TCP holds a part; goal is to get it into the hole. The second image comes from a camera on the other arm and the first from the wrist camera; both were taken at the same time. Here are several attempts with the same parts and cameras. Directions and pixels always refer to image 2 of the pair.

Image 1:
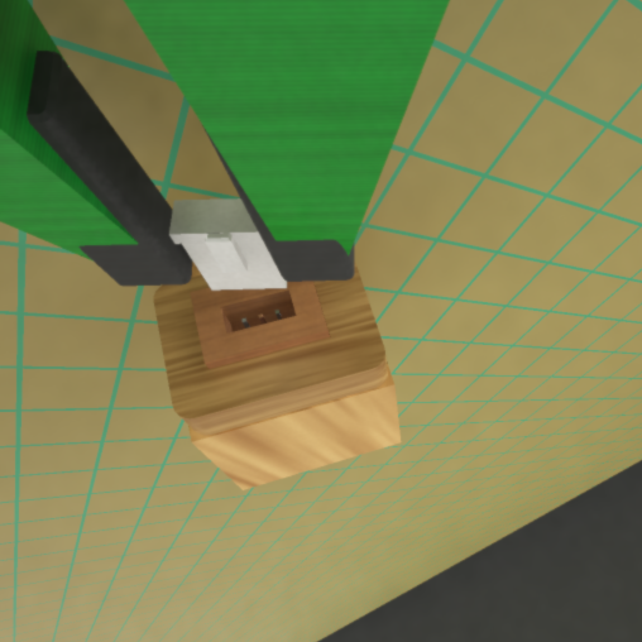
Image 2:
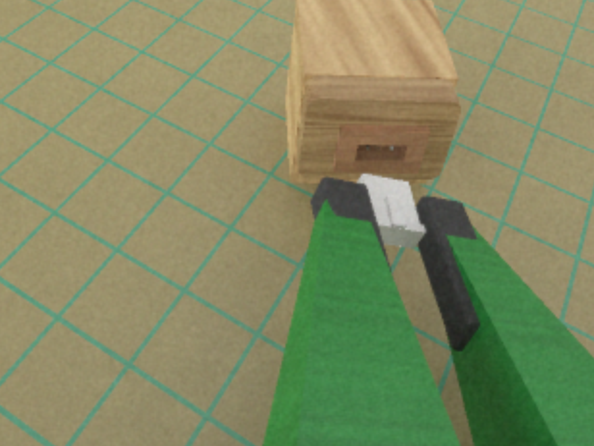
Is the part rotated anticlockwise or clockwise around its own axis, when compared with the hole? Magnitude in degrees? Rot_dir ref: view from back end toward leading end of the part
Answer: clockwise, 16 degrees
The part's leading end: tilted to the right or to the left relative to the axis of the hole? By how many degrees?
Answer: left, 2 degrees
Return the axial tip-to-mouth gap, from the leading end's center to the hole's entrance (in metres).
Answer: 0.0086 m

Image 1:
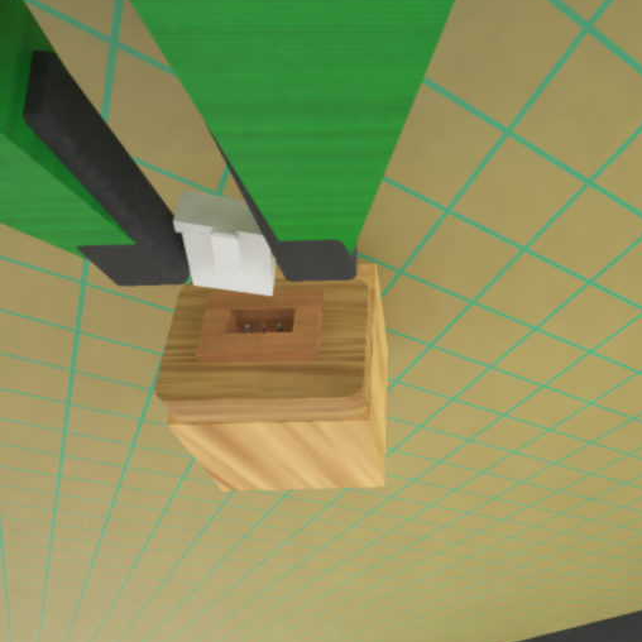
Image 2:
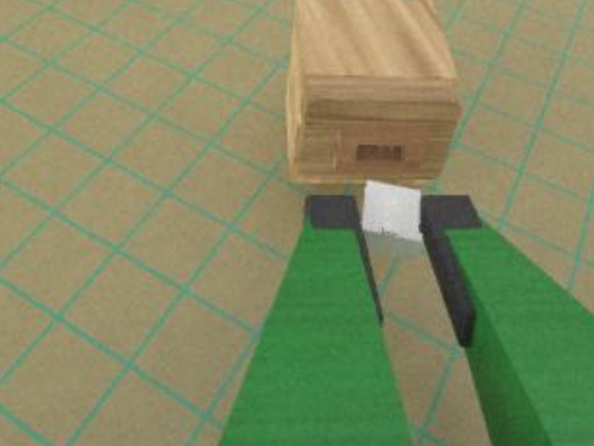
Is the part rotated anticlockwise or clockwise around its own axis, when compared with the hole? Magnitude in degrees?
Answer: 0 degrees
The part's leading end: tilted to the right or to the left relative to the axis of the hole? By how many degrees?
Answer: right, 12 degrees
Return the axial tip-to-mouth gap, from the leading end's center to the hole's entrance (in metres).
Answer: 0.0137 m

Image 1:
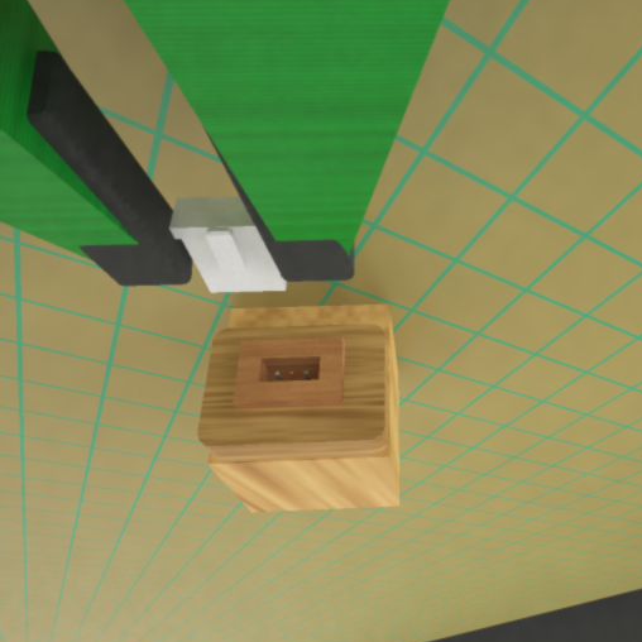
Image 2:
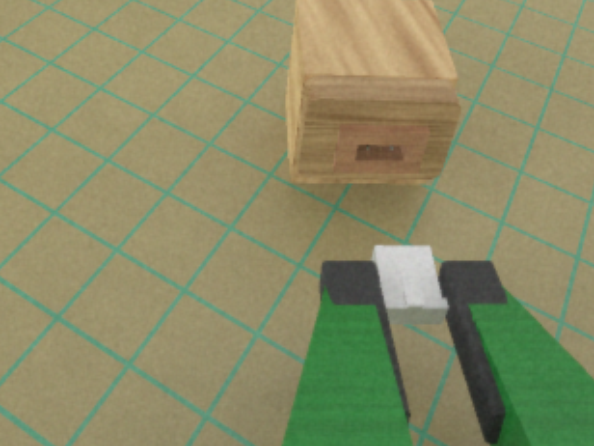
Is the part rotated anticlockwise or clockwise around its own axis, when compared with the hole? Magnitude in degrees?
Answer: 0 degrees
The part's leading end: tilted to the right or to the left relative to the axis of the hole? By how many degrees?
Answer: 0 degrees
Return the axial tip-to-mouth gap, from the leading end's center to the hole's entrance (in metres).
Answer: 0.0272 m

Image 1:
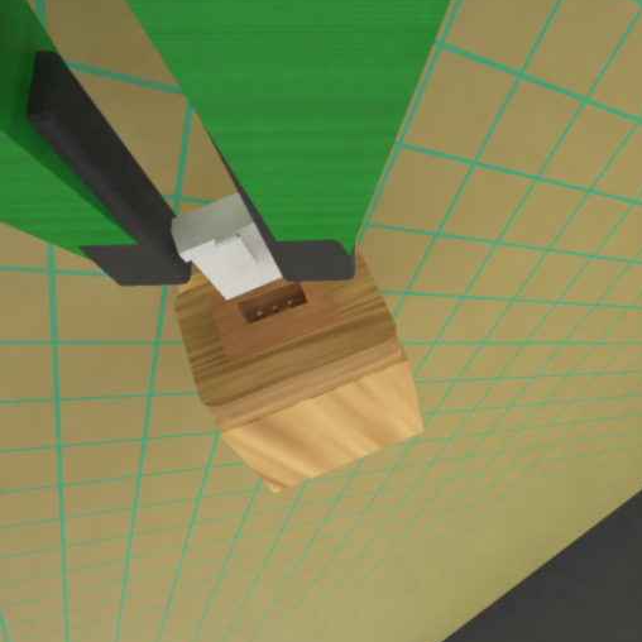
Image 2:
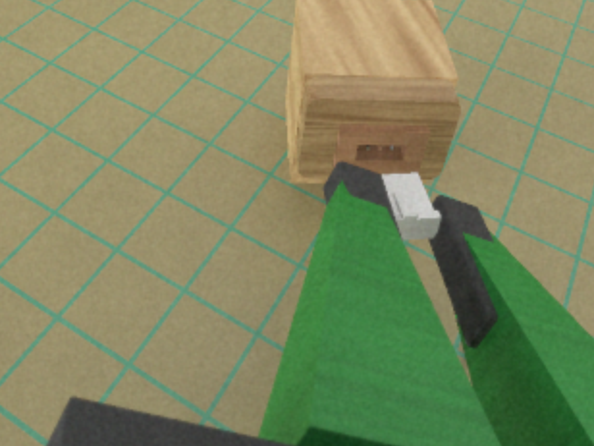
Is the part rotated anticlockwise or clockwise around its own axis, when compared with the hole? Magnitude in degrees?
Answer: 0 degrees
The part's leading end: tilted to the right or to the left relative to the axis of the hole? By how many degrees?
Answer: left, 7 degrees
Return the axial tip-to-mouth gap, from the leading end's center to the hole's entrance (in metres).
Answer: 0.0119 m

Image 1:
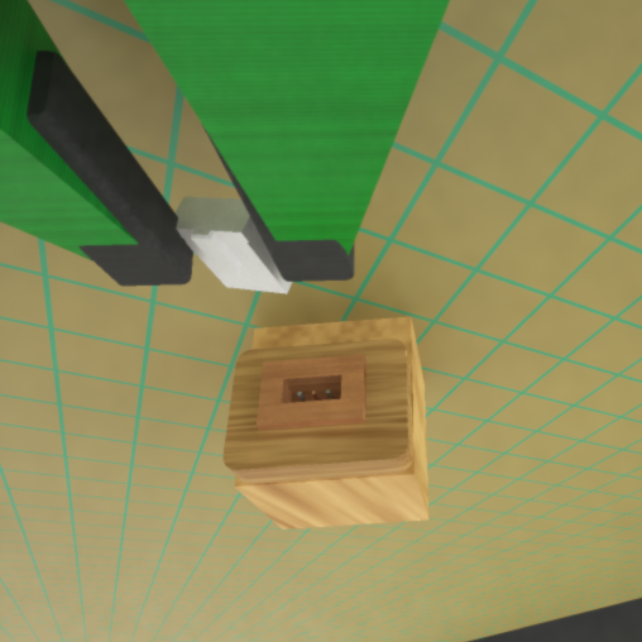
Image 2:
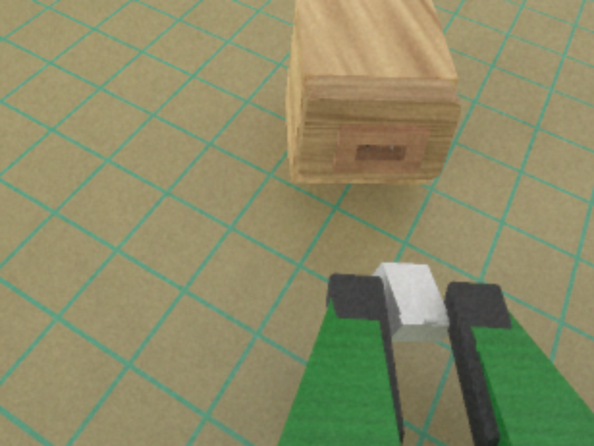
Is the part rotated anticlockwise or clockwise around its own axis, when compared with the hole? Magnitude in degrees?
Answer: clockwise, 20 degrees
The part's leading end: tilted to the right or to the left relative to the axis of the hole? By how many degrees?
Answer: left, 10 degrees
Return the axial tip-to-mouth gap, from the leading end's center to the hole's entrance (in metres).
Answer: 0.0286 m

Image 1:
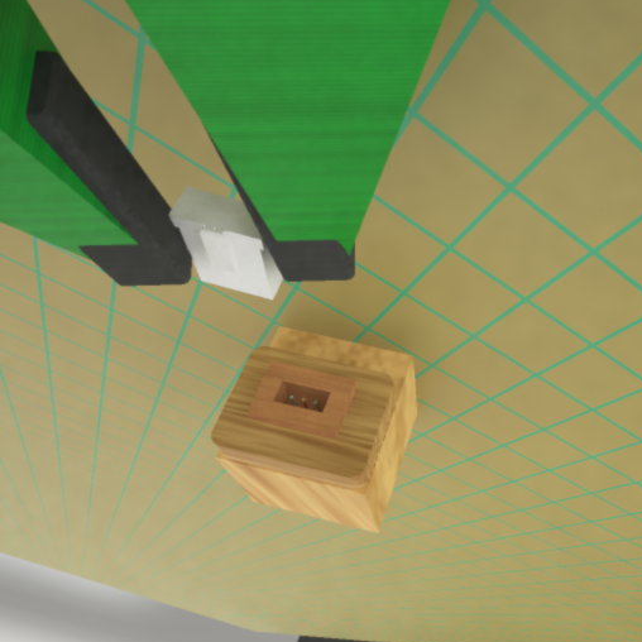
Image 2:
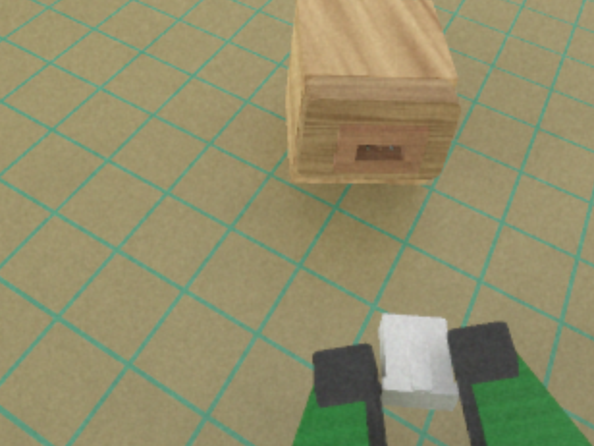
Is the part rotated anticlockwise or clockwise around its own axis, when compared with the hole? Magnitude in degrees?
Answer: anticlockwise, 1 degree
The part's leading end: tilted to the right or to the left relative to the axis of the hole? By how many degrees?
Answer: right, 6 degrees
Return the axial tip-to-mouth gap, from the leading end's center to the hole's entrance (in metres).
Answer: 0.0444 m
